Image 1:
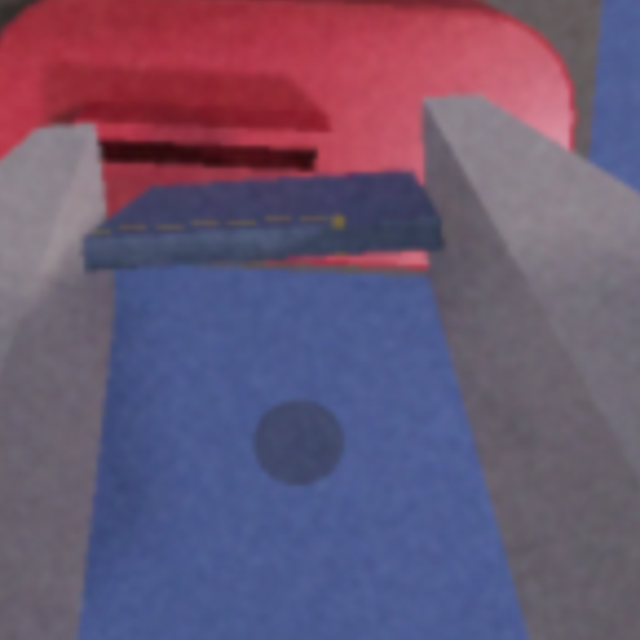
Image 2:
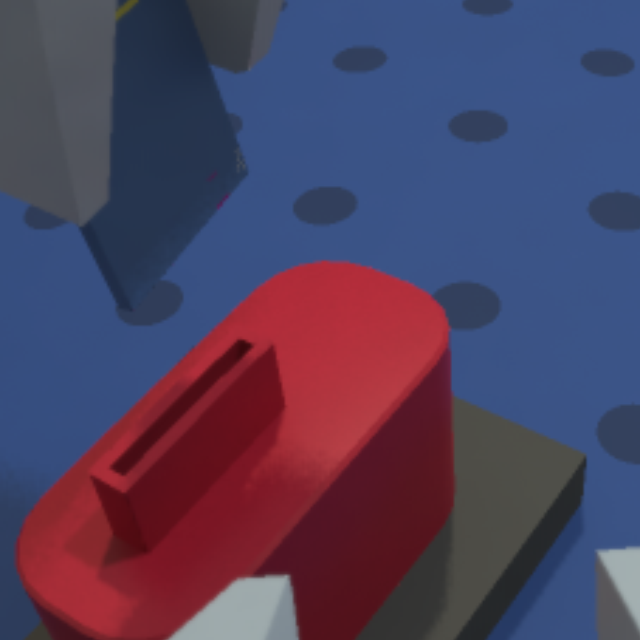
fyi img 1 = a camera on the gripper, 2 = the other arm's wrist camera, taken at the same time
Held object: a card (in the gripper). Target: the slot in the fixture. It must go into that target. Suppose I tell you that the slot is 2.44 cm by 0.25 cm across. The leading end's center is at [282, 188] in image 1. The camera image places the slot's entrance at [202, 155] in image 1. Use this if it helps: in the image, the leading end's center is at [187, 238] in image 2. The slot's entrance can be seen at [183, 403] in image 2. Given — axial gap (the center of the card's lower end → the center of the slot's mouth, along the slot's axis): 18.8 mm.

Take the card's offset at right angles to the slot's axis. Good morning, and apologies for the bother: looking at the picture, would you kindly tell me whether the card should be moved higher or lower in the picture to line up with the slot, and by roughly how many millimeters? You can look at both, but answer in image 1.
Lower, by 1.2 mm
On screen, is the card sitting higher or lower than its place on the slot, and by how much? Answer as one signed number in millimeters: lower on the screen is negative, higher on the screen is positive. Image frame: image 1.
+1.2 mm
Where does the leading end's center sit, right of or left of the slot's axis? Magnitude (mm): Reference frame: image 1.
right, 7.9 mm
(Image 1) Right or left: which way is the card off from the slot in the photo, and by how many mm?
Right, 7.9 mm
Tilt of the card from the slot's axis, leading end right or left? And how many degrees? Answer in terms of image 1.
right, 5 deg
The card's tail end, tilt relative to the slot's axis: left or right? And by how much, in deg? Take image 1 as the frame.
left, 5 deg
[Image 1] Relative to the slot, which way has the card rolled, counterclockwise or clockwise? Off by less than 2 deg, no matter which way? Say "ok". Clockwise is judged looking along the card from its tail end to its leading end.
counterclockwise
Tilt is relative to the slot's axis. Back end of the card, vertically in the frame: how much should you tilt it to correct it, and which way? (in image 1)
8°, down
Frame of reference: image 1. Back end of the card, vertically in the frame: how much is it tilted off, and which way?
8°, up
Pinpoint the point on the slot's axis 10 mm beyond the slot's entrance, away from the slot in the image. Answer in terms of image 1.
[199, 177]
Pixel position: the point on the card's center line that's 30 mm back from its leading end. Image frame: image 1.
[261, 240]
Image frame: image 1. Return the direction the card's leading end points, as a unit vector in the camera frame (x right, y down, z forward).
[0.09, 0.01, 1.00]
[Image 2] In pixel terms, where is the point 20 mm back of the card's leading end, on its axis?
[124, 90]
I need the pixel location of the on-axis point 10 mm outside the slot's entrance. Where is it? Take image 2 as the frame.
[166, 342]
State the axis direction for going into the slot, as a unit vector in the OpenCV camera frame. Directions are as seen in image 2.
[0.04, 0.63, 0.77]
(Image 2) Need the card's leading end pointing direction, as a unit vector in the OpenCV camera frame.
[0.20, 0.62, 0.76]
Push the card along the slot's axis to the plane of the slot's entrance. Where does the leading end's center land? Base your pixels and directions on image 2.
[215, 358]
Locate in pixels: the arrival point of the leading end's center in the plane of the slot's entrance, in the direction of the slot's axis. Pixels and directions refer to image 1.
[276, 144]
